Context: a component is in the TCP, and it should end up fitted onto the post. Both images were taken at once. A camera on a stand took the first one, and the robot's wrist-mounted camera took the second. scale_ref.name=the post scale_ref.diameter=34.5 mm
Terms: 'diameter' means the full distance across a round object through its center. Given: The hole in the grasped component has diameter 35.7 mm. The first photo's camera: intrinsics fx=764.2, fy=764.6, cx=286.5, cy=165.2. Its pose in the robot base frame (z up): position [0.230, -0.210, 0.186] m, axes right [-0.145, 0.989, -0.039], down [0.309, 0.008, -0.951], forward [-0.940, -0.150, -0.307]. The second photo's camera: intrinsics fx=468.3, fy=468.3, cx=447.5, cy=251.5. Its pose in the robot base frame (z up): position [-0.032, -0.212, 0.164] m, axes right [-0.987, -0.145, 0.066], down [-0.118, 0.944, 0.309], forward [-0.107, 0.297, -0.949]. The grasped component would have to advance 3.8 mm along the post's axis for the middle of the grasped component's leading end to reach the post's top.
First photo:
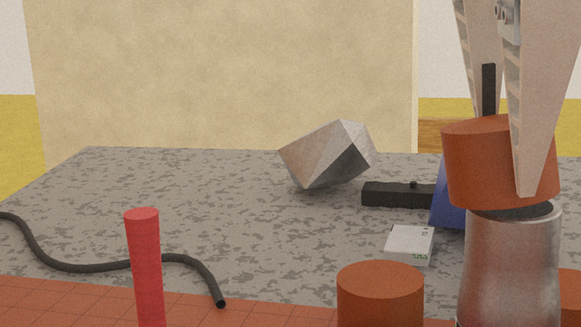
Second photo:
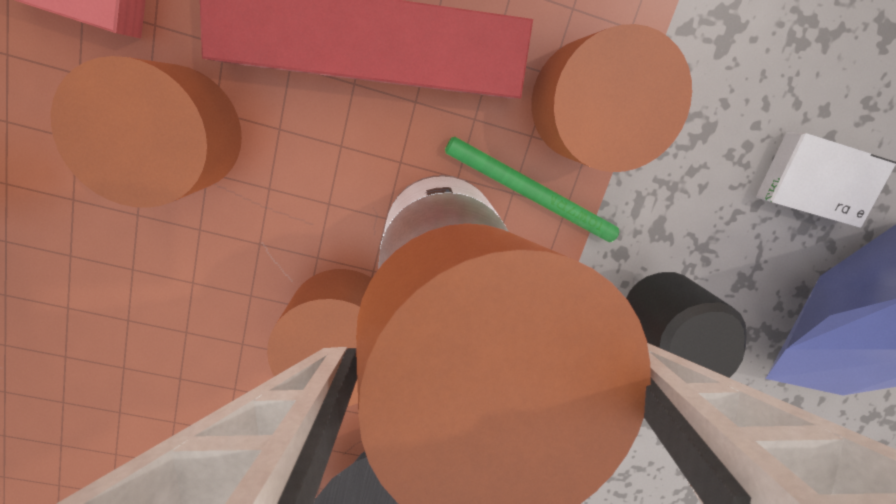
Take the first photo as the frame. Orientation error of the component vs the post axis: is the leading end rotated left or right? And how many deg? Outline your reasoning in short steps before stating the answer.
Leading end at (504, 195)
20 mm back along its center line: (497, 142)
If it were straight, that would be at (506, 143)
The difference has a component of 9.2 px left
At about 2.84 px/mm, that's 9.2 / 2.84 = 3.2 mm
Its tail end leans asin(3.2 / 20) = 9° that way, so its leading end points right
So: right, 9°

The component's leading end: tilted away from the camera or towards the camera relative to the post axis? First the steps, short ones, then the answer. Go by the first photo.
Leading end at (504, 195)
20 mm back along its center line: (497, 142)
If it were straight, that would be at (506, 143)
The difference has a component of 1.4 px away from the camera
At about 0.76 px/mm, that's 1.4 / 0.76 = 1.8 mm
Its tail end leans asin(1.8 / 20) = 5° that way, so its leading end points towards the camera
So: towards
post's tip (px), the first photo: (513, 204)
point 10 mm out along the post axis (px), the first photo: (515, 179)
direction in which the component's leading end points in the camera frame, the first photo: [0.17, 0.97, 0.17]
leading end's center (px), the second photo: (464, 329)
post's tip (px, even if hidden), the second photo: (462, 337)
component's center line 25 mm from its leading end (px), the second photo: (507, 390)
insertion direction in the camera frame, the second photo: [-0.07, -0.31, 0.95]
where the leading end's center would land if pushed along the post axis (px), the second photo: (462, 320)
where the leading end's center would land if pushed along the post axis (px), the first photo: (503, 204)

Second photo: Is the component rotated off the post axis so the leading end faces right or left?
left

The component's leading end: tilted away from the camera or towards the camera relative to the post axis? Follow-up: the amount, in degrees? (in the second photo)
away, 6°

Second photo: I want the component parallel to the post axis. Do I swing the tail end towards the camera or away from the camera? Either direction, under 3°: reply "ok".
away

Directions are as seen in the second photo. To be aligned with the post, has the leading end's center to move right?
no

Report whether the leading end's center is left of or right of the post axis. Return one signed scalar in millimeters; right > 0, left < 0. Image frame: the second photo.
0.8
